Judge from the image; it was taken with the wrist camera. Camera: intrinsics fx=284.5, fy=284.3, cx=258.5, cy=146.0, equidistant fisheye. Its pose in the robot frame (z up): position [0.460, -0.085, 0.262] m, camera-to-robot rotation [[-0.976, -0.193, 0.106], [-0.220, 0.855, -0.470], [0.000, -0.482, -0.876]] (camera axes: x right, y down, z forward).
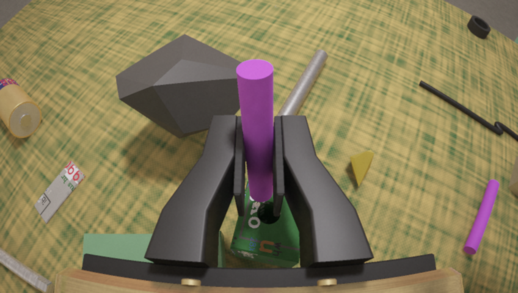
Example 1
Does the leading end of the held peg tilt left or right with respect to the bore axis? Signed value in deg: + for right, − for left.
3
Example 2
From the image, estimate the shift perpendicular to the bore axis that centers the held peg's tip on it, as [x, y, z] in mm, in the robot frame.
[-4.7, 4.6, 0.0]
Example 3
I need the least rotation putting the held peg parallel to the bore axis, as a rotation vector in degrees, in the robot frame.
[-12, -5, 0]
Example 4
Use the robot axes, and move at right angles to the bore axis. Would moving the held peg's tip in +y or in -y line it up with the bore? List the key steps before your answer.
Move right ≈ 3.9 mm, along [-0.99, -0.15, 0.00]
Move away from the camera ≈ -5.2 mm, along [0.15, -0.99, 0.00]
y: 3.9 × -0.15 + -5.2 × -0.99 = 4.6 mm
=> +y
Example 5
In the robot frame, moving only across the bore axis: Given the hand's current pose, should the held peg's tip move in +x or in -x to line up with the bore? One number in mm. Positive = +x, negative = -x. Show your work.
Move right ≈ 3.9 mm, along [-0.99, -0.15, 0.00]
Move away from the camera ≈ -5.2 mm, along [0.15, -0.99, 0.00]
x: 3.9 × -0.99 + -5.2 × 0.15 = -4.6 mm
=> -4.6
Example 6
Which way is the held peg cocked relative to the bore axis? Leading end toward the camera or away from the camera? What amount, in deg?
12 degrees toward
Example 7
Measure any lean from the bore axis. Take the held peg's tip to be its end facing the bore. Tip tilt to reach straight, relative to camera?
12° away from the camera.
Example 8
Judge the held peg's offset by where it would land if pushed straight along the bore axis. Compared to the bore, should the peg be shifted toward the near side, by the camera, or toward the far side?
Toward the near side, 5.2 mm.
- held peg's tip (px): (261, 192)
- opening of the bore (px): (268, 212)
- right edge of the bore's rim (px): (280, 213)
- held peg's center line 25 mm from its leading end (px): (259, 154)
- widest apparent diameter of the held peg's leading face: 23 px
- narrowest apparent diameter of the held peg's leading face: 19 px
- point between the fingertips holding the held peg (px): (258, 132)
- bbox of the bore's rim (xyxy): [257, 201, 280, 224]
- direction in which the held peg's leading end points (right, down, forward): [0.03, 0.66, 0.75]
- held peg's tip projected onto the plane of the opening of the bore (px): (261, 201)
